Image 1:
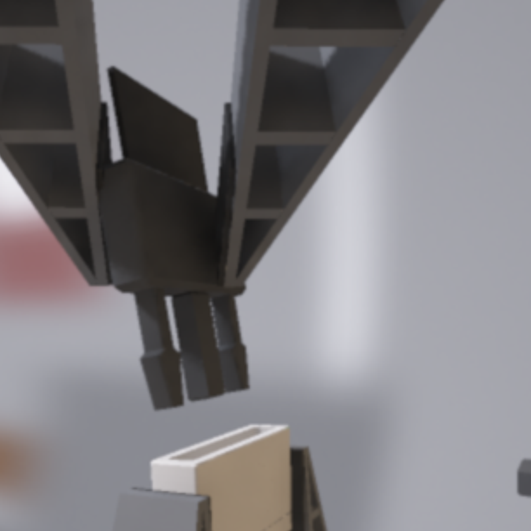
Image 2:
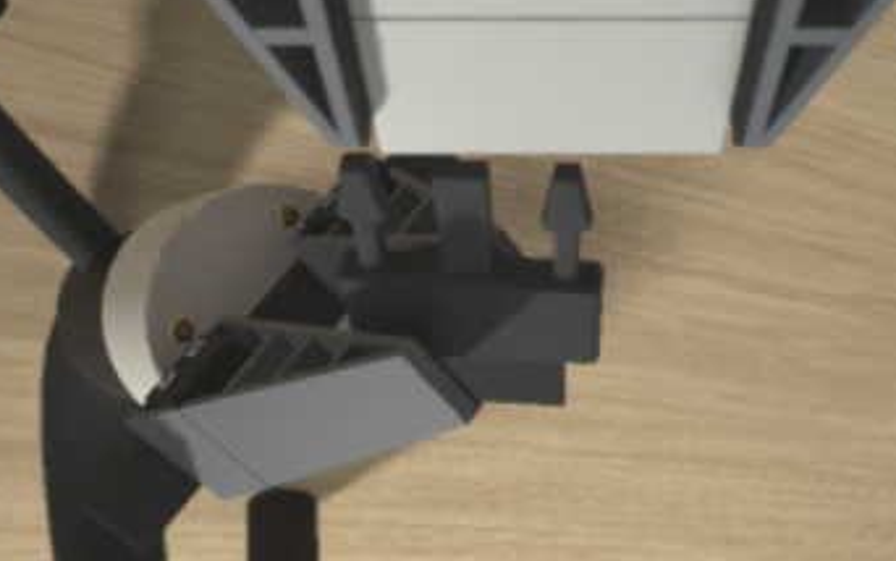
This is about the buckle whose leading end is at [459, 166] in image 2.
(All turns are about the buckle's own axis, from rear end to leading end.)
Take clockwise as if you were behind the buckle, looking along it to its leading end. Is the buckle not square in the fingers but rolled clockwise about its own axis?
yes
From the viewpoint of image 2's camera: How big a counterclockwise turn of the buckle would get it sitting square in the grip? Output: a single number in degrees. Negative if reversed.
-29
